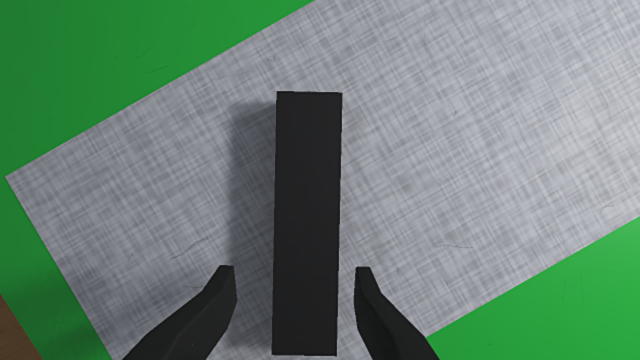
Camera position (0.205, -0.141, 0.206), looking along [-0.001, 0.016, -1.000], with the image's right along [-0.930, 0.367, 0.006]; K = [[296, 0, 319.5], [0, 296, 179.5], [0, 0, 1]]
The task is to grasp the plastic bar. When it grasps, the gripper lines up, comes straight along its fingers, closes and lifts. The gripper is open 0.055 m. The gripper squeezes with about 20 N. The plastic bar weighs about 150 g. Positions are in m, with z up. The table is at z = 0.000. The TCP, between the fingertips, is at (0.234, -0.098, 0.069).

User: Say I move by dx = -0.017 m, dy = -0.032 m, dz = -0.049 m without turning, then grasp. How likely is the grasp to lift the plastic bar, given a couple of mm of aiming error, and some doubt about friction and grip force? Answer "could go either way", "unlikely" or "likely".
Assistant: likely

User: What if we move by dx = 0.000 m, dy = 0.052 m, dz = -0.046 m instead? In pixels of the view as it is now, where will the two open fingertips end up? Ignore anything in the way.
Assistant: (287, 334) and (375, 334)

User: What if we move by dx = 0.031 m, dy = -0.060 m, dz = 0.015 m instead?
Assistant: (99, 190) and (234, 191)

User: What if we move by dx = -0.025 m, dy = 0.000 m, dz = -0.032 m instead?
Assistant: (291, 247) and (387, 248)

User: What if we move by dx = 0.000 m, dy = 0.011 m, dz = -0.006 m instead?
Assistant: (247, 300) and (361, 302)
